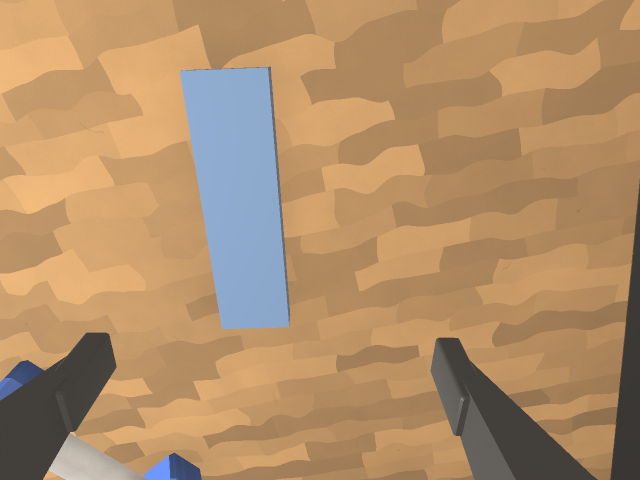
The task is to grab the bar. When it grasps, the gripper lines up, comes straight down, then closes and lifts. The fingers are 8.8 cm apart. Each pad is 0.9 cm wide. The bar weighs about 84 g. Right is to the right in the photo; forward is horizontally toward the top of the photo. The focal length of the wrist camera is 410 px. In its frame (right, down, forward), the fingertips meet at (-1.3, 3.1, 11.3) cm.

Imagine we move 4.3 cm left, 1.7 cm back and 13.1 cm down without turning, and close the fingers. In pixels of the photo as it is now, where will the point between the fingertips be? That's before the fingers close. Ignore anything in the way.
(222, 228)

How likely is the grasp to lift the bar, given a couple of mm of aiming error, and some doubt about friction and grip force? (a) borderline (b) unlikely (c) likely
a

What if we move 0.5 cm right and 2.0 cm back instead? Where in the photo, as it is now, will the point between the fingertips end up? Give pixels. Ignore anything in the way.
(292, 405)

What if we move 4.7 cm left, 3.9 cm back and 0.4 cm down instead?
(134, 440)

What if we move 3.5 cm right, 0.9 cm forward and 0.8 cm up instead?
(407, 341)

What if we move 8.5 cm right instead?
(578, 350)

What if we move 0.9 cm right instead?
(306, 352)

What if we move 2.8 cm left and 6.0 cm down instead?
(220, 255)

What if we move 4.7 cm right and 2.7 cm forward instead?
(455, 263)

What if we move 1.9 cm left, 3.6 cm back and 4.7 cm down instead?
(242, 348)
